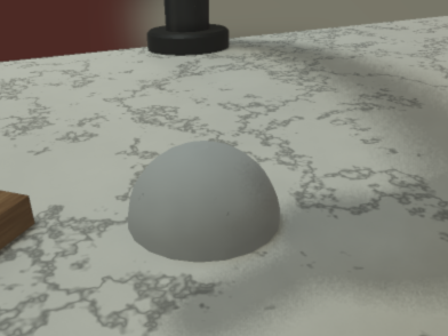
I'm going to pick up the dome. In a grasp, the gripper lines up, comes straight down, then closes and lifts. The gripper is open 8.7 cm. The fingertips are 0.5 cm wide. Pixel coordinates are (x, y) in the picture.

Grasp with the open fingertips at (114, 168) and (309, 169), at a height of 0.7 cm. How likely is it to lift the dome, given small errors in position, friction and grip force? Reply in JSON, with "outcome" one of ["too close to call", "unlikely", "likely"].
{"outcome": "unlikely"}
